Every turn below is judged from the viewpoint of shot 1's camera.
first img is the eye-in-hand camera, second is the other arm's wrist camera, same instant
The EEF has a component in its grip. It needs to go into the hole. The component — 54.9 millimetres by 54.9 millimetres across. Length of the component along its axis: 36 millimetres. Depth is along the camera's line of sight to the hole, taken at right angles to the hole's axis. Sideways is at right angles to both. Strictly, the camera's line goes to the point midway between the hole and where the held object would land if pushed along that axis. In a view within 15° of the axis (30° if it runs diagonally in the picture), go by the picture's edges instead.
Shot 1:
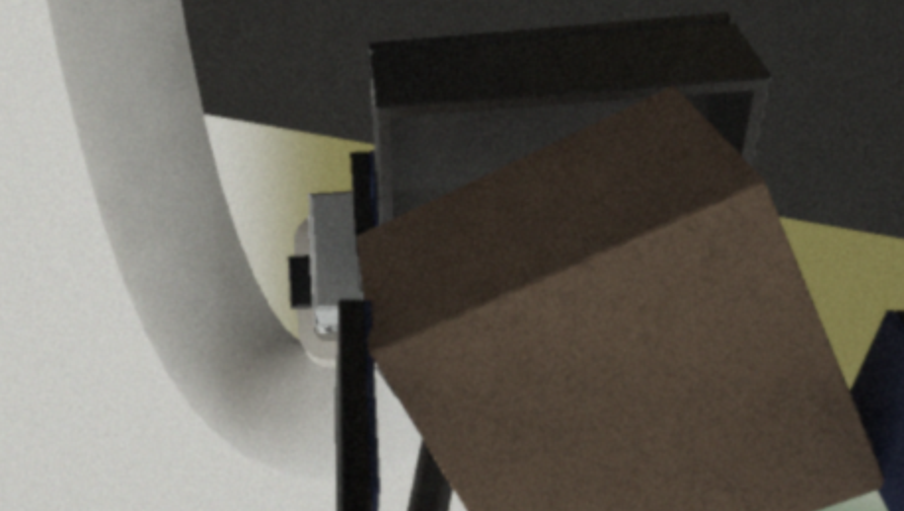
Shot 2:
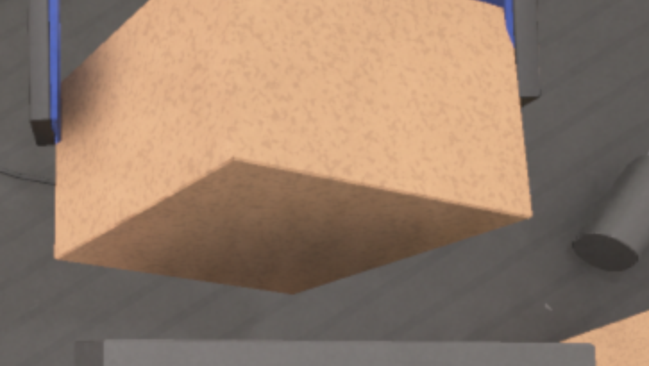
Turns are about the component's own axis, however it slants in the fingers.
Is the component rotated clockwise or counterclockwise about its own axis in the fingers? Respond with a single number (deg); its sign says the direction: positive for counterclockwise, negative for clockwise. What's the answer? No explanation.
29
